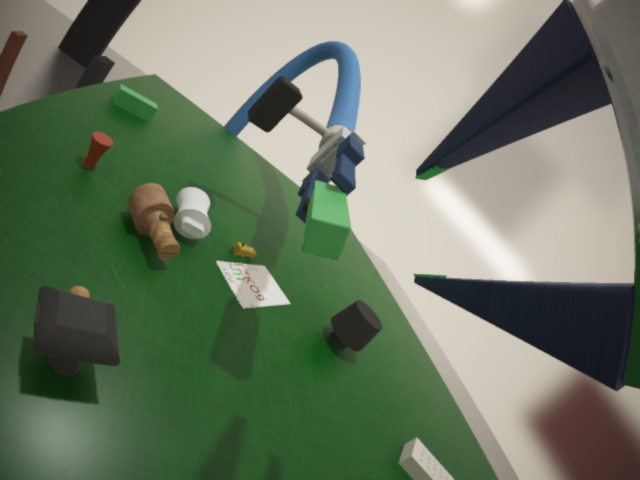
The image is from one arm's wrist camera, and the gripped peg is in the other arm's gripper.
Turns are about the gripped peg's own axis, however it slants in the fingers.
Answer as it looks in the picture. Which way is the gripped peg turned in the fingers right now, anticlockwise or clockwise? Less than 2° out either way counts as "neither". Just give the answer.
anticlockwise
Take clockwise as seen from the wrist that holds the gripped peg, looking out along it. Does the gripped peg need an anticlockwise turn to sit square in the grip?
yes
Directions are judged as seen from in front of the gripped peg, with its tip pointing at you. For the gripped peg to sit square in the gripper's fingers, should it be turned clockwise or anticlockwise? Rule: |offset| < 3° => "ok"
clockwise
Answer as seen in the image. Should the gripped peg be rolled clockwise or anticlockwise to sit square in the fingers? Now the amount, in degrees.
clockwise, 28°
